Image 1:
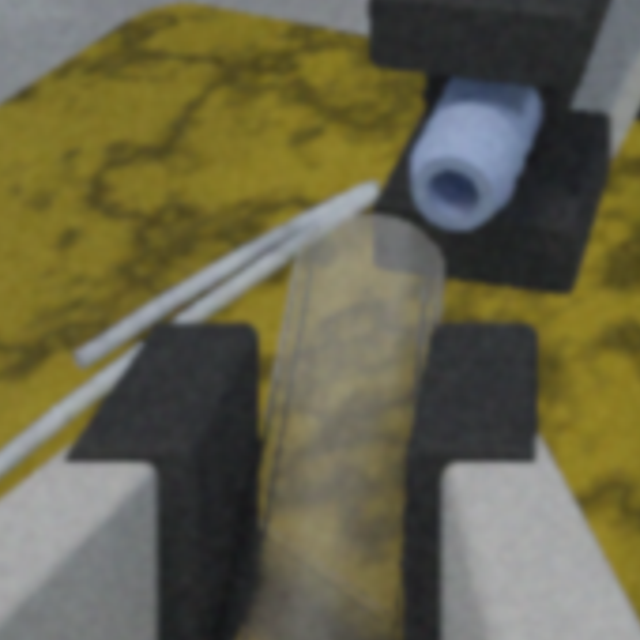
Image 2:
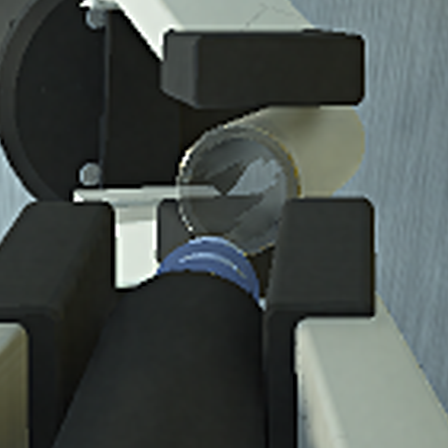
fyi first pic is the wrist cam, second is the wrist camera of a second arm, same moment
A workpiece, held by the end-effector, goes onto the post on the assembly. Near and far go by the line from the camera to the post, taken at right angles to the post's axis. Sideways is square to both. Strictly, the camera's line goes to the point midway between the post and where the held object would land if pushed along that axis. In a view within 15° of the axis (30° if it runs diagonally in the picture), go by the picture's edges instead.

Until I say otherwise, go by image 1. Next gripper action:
Swing the workpiece's tail end 14° left and 4° toward the camera, pivoting on its leading end. Shift the workpiece 0.45 cm right and 0.41 cm toward the camera. Then guide it straight on.

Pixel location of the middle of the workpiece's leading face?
[370, 268]

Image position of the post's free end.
[452, 193]

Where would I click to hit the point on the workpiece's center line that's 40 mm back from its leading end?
[321, 623]

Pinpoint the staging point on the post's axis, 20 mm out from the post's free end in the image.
[401, 305]

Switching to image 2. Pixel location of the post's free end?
[209, 277]

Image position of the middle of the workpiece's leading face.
[237, 189]

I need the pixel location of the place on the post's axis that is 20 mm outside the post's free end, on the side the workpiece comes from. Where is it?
[227, 212]

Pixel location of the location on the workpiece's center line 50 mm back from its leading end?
[315, 142]

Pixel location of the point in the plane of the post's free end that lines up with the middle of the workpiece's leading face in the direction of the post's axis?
[227, 227]

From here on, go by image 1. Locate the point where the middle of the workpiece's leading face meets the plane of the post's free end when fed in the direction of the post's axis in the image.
[402, 203]
